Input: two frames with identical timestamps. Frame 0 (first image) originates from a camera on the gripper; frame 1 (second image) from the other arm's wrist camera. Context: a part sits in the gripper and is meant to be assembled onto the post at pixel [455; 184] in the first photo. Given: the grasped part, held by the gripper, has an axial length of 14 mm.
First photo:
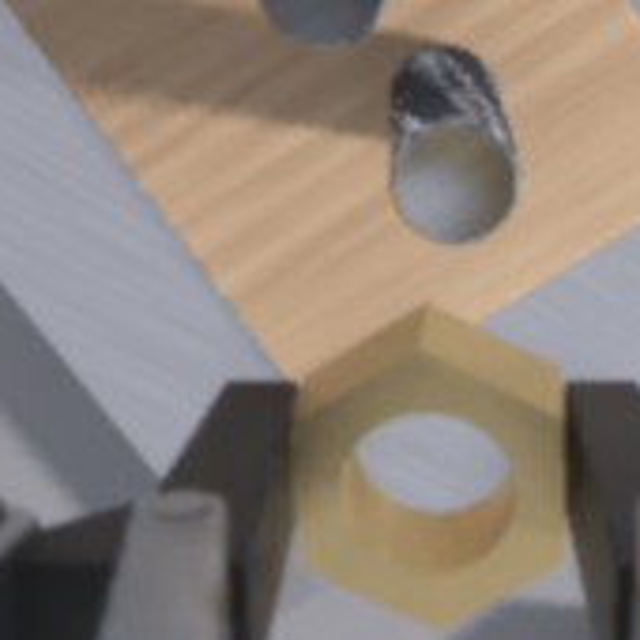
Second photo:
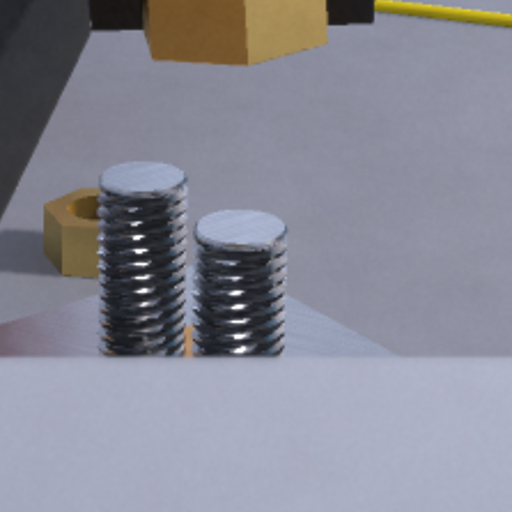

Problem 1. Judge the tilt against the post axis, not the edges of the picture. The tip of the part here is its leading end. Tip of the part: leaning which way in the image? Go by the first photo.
Right

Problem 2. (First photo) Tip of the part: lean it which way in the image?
Left

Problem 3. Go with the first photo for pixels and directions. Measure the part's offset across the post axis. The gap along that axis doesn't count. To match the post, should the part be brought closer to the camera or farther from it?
Closer

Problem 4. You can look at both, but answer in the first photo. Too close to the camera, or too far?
Too far.
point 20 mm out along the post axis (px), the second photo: x=243, y=110
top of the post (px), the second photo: x=240, y=226
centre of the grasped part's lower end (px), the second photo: x=234, y=39
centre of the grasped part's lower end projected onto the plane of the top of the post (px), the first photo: x=427, y=313
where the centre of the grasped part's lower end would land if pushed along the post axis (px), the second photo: x=228, y=268
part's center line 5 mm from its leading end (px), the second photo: x=232, y=6
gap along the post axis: 36.7 mm
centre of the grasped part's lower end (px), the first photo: x=435, y=437
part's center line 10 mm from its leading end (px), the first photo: x=430, y=479

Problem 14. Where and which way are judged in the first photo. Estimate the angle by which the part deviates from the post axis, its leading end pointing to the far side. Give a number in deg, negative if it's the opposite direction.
1

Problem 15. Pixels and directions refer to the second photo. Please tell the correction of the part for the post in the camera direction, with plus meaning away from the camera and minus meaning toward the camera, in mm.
+16.5 mm

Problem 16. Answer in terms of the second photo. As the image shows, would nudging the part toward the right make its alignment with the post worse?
No

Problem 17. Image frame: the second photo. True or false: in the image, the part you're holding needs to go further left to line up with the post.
False
